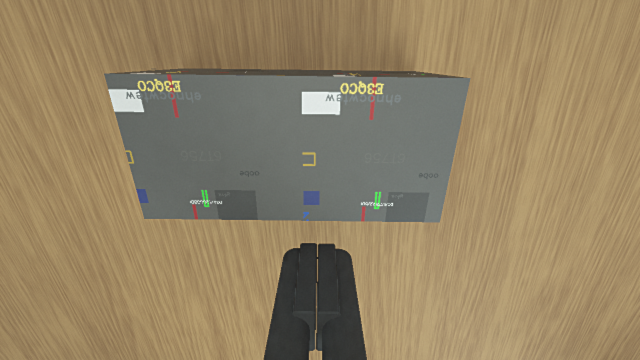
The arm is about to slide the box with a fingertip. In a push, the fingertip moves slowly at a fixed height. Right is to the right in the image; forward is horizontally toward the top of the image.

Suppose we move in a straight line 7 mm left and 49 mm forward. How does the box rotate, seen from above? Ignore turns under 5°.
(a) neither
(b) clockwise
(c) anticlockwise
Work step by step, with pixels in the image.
The push goes from (317, 259) to (299, 152).
In the image, it goes mostly up.
The center of mass is at (296, 135).
The push's line passes through the center of mass.
Pushing up, through the center of mass, slides it with almost no turn.
Answer: a
